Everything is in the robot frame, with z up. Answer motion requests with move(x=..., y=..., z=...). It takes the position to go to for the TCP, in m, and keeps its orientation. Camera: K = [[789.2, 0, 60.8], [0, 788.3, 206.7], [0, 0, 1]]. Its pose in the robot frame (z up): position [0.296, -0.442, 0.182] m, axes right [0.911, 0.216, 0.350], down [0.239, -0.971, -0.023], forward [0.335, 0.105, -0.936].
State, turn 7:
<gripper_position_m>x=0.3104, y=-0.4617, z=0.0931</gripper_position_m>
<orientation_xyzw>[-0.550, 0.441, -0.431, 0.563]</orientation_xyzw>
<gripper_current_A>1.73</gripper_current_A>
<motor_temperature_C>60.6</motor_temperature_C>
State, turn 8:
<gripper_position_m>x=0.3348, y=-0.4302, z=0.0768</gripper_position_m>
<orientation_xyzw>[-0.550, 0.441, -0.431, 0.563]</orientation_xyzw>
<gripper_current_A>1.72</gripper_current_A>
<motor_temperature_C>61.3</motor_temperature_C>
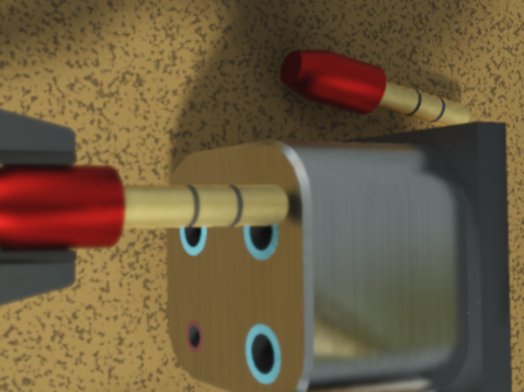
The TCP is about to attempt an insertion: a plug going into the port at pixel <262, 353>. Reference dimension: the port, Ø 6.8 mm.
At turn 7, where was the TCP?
x=0.3104, y=-0.4617, z=0.0931
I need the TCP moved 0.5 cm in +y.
move(x=0.3348, y=-0.4252, z=0.0768)
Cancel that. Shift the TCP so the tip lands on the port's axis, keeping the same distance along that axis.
move(x=0.3408, y=-0.4542, z=0.0697)
